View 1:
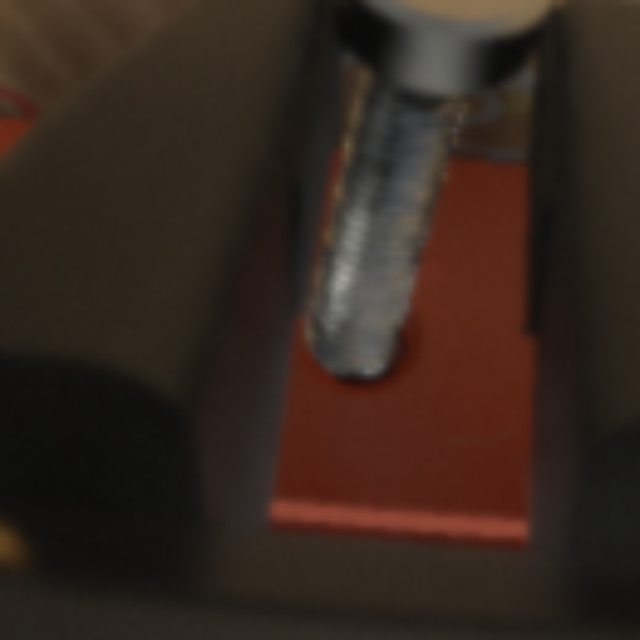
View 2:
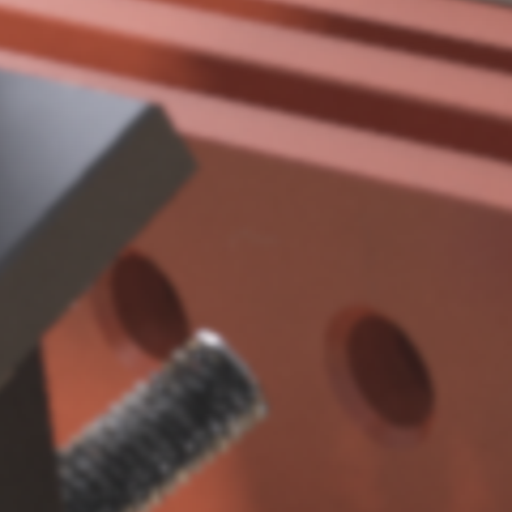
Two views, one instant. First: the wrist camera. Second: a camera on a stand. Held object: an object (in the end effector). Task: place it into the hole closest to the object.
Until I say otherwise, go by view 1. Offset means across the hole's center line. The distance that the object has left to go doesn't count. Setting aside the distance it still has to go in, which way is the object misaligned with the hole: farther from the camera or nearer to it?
Nearer
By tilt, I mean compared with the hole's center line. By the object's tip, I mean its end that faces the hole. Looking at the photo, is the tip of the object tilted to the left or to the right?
To the left.
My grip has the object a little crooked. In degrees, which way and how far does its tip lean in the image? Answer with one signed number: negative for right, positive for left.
11°
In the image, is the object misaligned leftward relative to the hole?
Yes
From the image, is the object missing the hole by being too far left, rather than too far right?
Yes
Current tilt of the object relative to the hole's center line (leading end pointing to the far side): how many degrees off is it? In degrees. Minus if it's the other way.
-17
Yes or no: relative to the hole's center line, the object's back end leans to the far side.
Yes
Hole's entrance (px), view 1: (359, 334)
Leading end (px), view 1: (349, 340)
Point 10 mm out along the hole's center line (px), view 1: (356, 294)
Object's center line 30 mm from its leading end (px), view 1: (414, 86)
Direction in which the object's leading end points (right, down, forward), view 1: [-0.25, 0.75, 0.60]
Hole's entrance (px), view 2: (379, 377)
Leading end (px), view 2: (234, 374)
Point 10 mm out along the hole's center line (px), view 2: (284, 426)
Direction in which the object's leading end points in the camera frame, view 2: [0.67, -0.62, 0.42]
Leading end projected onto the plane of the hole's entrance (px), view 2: (367, 307)
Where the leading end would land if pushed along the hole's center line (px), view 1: (354, 392)
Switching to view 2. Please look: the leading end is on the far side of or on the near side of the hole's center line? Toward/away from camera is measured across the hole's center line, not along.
Near side
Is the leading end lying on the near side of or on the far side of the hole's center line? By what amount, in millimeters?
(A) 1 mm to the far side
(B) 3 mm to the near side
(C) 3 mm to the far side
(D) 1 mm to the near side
B
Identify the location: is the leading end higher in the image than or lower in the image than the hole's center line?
Higher
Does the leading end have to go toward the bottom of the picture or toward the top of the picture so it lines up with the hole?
Down
